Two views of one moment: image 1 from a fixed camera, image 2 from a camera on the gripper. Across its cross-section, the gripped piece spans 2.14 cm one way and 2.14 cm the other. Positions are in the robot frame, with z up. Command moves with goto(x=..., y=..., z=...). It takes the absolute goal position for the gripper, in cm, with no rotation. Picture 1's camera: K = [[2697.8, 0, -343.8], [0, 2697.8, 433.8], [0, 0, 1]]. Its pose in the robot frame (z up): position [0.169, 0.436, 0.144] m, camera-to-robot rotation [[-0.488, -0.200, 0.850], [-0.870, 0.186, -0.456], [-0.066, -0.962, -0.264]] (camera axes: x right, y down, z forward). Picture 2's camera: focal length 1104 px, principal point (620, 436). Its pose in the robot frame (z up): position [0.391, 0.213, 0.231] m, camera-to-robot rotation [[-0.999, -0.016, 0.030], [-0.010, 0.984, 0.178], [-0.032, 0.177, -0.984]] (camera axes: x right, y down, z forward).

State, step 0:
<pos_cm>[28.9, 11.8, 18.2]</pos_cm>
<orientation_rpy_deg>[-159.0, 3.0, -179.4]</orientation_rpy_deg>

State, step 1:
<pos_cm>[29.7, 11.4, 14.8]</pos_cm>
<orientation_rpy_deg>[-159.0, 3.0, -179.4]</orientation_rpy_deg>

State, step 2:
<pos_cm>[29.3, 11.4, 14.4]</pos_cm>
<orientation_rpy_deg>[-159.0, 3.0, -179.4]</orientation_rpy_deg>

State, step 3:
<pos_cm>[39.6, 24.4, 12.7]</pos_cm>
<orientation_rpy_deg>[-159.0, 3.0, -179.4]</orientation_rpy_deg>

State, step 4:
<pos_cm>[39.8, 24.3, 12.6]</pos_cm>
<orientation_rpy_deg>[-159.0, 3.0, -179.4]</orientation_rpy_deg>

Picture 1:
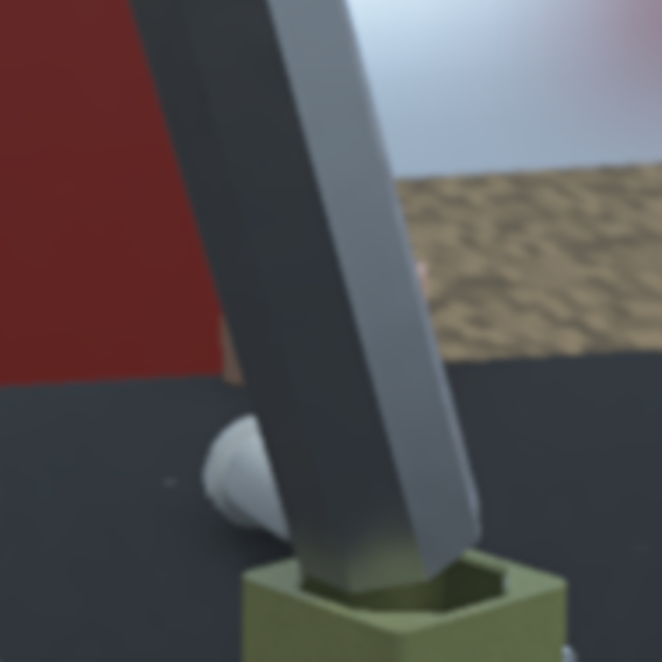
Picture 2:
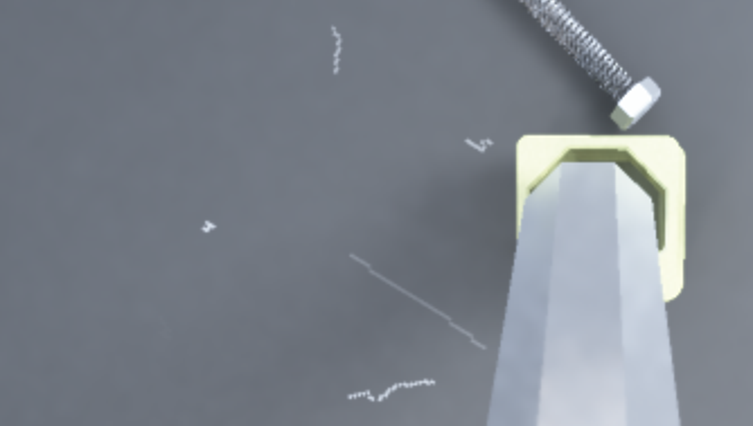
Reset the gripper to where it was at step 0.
goto(x=28.9, y=11.8, z=18.2)
